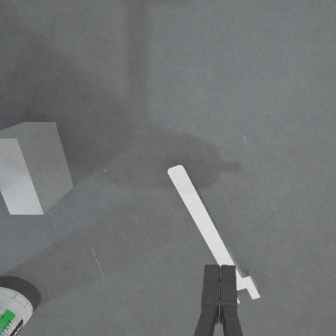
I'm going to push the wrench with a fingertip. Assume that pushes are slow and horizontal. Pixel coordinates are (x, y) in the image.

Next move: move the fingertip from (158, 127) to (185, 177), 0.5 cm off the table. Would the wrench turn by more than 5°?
No.
